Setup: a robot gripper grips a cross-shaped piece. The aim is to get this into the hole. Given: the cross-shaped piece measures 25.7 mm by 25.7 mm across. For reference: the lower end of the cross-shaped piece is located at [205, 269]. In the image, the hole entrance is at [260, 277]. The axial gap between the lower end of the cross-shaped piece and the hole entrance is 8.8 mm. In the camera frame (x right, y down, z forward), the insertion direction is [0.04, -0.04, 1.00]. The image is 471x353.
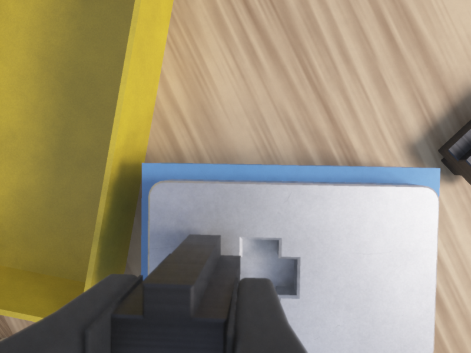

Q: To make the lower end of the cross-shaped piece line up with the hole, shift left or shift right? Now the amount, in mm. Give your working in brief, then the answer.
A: Tip at [205, 269], hole at [260, 277]
Gap along the axis ≈ 8.8 mm
Pushed straight in, it lands at [207, 263]
Its miss has a component of 53.9 px left
Scale that way ≈ 2.62 px/mm
Offset = 53.9 / 2.62 = 20.6 mm
=> Right, 20.6 mm

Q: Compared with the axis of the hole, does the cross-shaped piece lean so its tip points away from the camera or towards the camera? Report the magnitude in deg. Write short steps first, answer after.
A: If it were straight, the cross-shaped piece would be seen about 17° from end-on
It's seen about 18° from end-on
Its rear end leans 18 - 17 = 1° away from the camera, so its tip points towards the camera
=> Towards, 1°

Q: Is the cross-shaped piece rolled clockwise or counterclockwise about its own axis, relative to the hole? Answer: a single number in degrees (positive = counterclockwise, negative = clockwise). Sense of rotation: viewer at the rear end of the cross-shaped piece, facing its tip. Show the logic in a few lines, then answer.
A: Across its tip, its midline runs from [171, 268] to [238, 270]
Matched to the hole, that would run from [171, 268] to [238, 270]
So it's rolled about 0°
=> 0

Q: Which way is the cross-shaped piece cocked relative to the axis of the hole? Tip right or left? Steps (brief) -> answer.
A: Tip at [205, 269]
50 mm back along its center line: [174, 328]
If it were straight, that would be at [181, 326]
The difference has a component of 6.1 px left
At about 4.22 px/mm, that's 6.1 / 4.22 = 1.4 mm
Its rear end leans asin(1.4 / 50) = 2° that way, so its tip points right
=> Right

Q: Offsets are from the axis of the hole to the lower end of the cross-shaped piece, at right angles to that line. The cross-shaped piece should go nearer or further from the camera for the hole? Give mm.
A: Further, 2.0 mm.

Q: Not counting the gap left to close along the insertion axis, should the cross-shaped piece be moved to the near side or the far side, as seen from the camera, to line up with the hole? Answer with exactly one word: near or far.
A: far

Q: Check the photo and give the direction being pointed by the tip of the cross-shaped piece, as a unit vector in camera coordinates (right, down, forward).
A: [0.07, -0.05, 1.00]

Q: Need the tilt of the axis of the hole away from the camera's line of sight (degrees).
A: 16°
